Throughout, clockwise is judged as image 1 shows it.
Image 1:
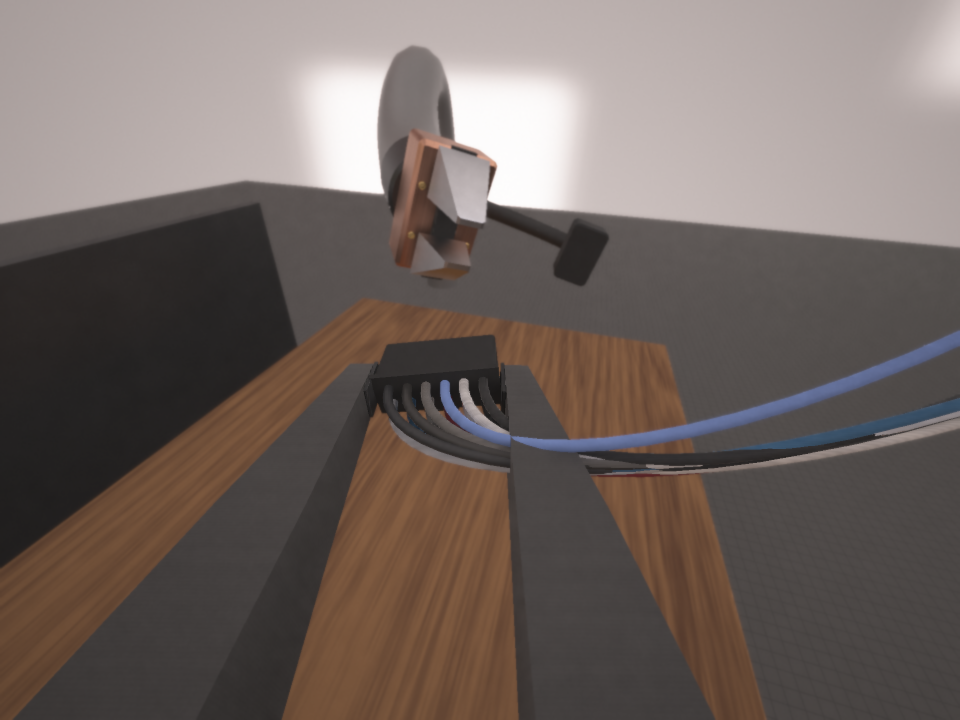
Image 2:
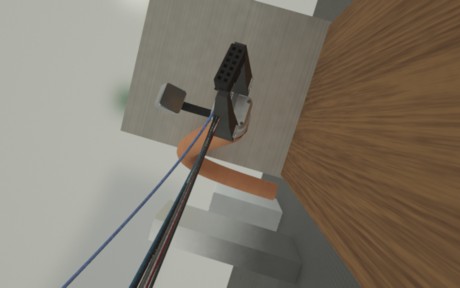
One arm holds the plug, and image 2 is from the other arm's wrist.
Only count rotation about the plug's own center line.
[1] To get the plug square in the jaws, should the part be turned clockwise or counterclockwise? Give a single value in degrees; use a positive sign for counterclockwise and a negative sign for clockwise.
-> -7

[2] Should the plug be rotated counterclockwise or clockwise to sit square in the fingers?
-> Clockwise
